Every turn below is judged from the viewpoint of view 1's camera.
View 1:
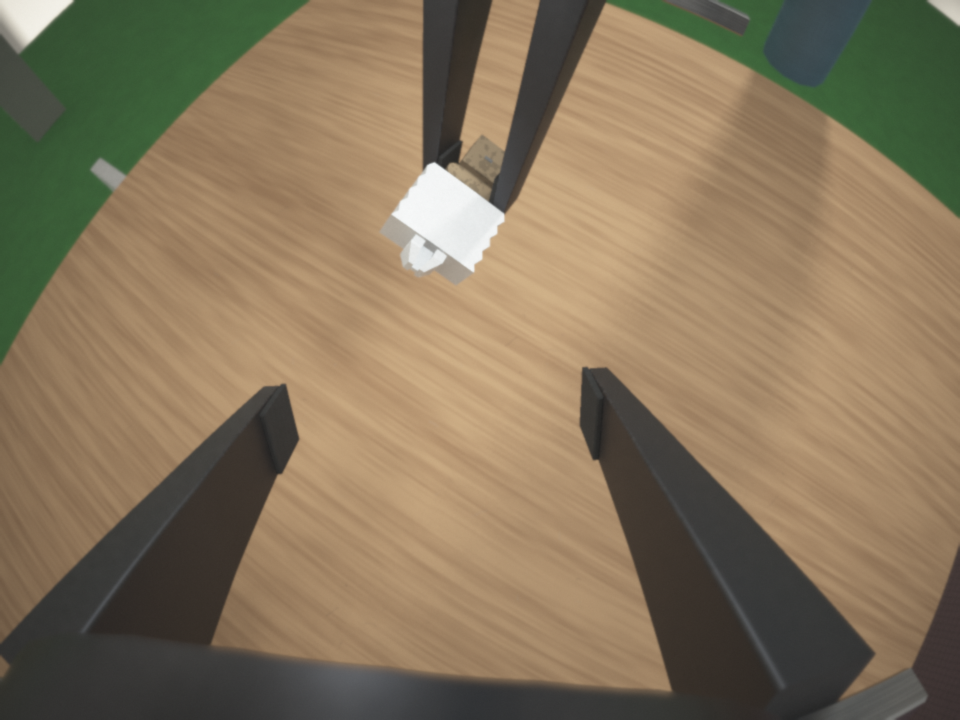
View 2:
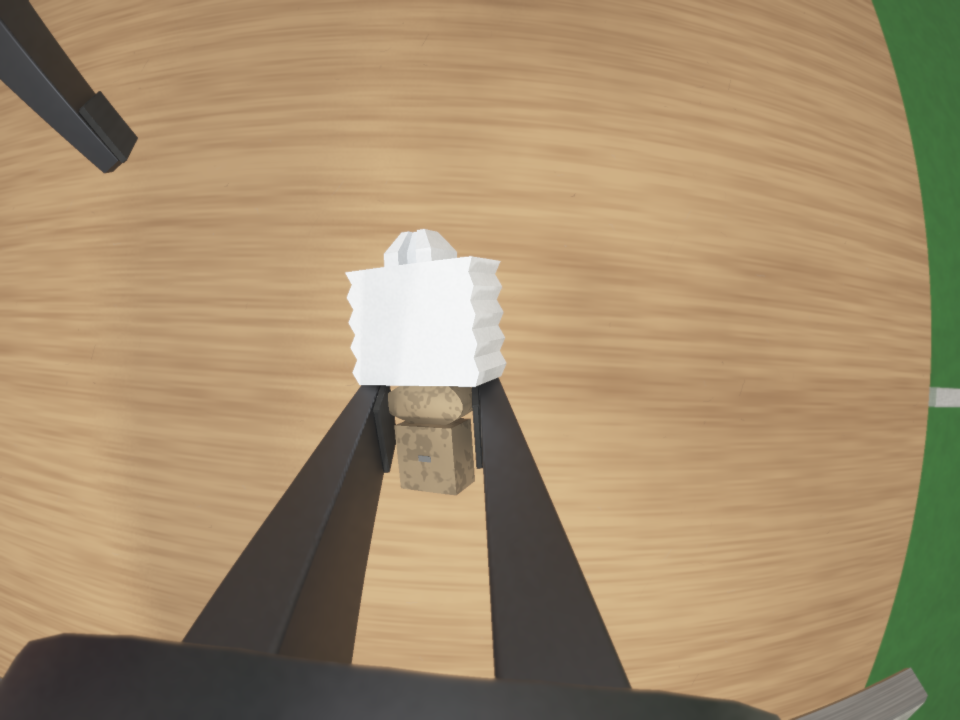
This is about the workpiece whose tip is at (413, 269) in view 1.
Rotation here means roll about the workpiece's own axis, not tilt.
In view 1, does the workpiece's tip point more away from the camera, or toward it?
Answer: Toward
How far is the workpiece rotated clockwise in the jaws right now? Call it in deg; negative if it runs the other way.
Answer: 25
